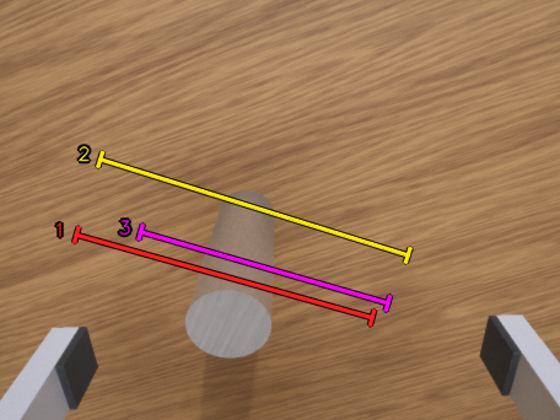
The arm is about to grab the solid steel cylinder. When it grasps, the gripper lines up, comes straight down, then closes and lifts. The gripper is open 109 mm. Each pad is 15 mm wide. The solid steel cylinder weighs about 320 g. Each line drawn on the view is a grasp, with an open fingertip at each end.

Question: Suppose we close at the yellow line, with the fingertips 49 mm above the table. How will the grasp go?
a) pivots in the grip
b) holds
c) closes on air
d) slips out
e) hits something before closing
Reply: c
